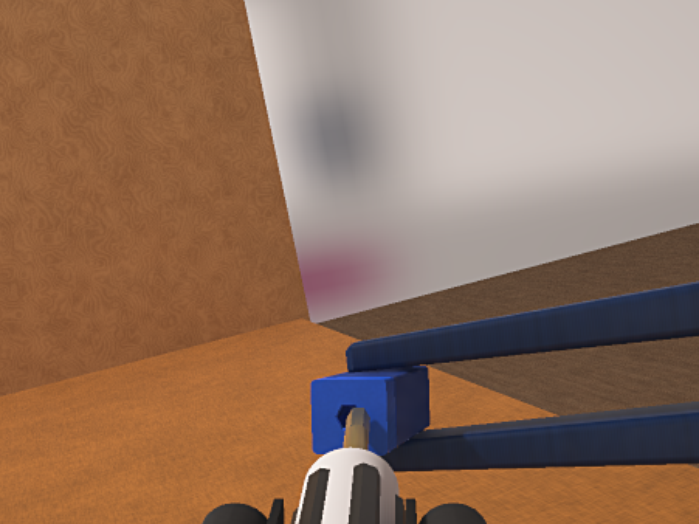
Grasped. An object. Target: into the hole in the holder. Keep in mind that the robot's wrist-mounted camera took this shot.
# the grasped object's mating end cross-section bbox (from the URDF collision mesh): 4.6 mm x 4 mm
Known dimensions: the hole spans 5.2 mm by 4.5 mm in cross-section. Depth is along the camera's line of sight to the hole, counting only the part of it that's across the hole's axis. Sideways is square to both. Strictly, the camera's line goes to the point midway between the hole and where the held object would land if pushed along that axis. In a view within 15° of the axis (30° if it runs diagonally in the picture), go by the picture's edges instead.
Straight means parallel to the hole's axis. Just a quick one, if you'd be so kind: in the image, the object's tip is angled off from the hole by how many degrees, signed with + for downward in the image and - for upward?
-19°
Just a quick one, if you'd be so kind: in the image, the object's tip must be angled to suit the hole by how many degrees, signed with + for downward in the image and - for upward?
+19°
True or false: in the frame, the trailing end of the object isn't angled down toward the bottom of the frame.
False
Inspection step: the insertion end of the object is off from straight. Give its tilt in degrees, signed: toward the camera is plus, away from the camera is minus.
-8°
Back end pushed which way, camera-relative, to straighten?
Away from the camera.
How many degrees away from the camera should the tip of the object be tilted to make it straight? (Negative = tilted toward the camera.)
-8°
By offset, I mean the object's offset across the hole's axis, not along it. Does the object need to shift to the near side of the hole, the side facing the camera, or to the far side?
far
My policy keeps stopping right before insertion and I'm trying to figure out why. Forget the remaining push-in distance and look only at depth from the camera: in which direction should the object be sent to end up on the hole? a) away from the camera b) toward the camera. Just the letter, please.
a
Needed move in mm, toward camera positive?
-2.3 mm
